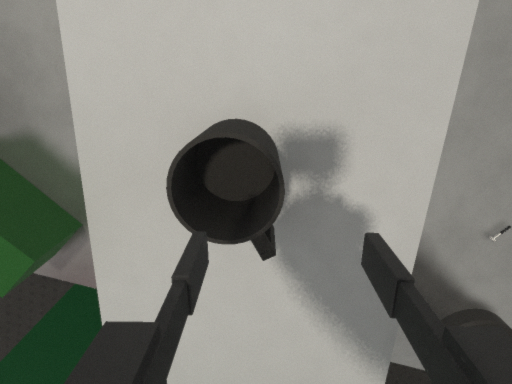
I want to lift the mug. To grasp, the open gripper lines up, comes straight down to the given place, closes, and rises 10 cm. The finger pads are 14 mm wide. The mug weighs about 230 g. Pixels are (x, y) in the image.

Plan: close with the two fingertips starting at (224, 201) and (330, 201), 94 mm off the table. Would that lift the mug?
No.
